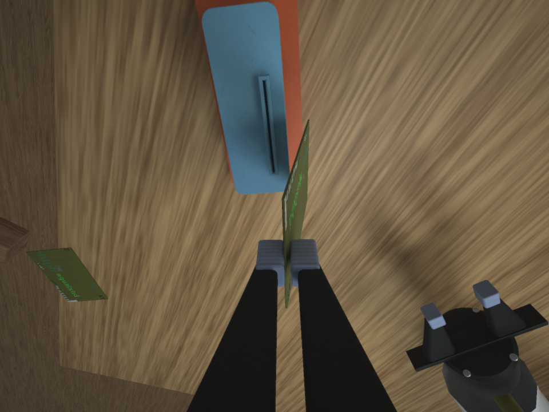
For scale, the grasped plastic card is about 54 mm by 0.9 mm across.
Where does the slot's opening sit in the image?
(269,131)

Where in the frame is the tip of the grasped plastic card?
(307,163)

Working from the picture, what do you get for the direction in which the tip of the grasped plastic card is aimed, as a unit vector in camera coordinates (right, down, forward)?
[0.20, -0.55, 0.81]

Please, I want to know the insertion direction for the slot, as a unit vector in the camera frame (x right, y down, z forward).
[0.03, -0.54, 0.84]

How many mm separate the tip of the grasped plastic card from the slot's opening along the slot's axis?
1.1 mm

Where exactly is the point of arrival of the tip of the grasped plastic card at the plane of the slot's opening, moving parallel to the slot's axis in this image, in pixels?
(307,162)

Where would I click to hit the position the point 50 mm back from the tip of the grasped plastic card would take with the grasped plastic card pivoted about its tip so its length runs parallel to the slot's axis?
(316,206)

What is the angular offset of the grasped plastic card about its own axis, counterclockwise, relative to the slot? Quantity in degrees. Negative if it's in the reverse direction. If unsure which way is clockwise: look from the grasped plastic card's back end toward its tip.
-3

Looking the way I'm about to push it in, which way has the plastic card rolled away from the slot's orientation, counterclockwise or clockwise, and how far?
Clockwise, 3°.

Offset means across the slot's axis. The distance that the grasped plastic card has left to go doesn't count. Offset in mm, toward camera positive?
-21.6 mm

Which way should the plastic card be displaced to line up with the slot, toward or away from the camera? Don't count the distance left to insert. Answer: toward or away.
toward

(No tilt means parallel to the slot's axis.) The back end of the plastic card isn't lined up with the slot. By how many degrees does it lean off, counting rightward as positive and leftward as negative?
-10°

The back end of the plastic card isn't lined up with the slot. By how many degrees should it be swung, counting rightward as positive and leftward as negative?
+10°
